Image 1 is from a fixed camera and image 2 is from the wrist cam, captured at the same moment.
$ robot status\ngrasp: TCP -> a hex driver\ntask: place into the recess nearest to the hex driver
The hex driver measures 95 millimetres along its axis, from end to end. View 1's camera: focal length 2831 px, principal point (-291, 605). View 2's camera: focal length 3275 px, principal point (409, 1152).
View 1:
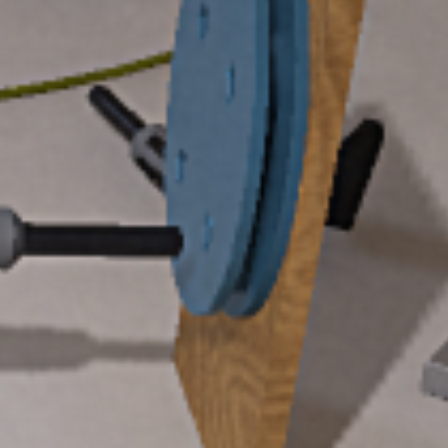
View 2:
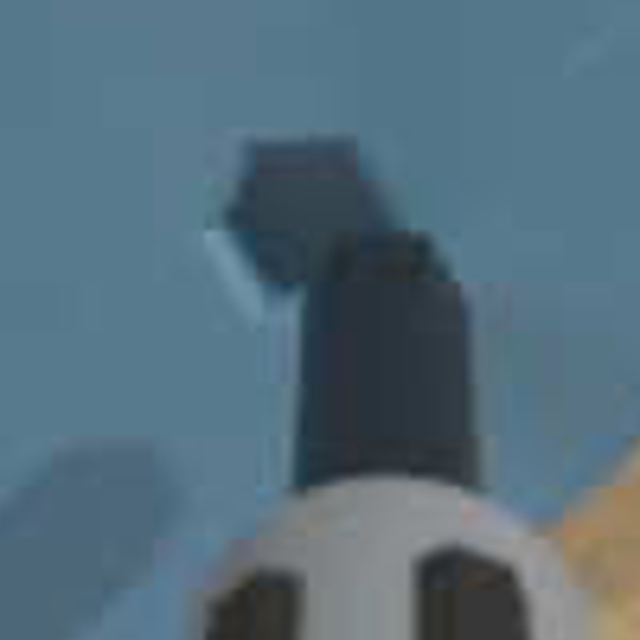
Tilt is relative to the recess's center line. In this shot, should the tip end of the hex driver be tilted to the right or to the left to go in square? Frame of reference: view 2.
It should be tilted to the right.
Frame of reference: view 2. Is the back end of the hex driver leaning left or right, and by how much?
Right, 2.1°
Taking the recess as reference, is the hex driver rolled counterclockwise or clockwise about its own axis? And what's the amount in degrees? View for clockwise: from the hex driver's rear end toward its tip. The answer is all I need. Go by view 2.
0.6° clockwise
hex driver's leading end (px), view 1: (179, 242)
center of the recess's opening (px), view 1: (206, 232)
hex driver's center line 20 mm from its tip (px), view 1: (94, 240)
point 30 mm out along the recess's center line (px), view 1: (79, 228)
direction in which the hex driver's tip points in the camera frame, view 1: [1.00, 0.01, 0.08]
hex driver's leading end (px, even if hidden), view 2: (385, 301)
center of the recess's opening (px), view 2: (305, 234)
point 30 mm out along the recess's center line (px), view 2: (262, 471)
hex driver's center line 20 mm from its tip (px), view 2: (386, 463)
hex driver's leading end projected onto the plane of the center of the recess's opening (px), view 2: (390, 254)
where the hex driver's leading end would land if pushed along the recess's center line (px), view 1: (208, 243)
